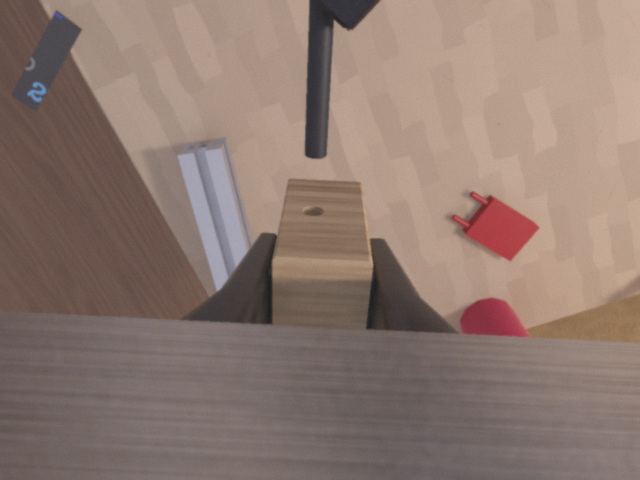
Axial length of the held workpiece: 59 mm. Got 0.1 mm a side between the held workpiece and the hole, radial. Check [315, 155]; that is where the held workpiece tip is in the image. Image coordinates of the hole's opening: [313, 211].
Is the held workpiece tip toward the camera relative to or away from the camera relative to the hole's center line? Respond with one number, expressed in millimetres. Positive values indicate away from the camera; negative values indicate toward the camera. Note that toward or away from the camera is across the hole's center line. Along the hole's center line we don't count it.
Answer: 0.0
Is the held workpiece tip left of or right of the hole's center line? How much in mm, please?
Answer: 0.0 mm
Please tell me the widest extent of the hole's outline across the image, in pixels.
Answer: 22
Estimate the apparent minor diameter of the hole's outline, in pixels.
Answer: 10
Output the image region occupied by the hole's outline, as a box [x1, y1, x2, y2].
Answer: [301, 206, 324, 216]
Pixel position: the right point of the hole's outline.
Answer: [324, 211]
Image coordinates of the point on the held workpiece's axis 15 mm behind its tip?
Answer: [319, 75]
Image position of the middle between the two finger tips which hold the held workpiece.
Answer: [320, 2]
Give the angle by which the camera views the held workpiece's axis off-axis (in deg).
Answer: 70
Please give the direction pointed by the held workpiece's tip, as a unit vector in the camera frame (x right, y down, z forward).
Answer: [-0.05, 0.87, 0.48]
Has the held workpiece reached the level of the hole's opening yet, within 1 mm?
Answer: No
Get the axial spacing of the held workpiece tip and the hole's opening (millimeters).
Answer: 11.8
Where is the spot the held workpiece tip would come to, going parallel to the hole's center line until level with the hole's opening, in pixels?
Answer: [313, 211]
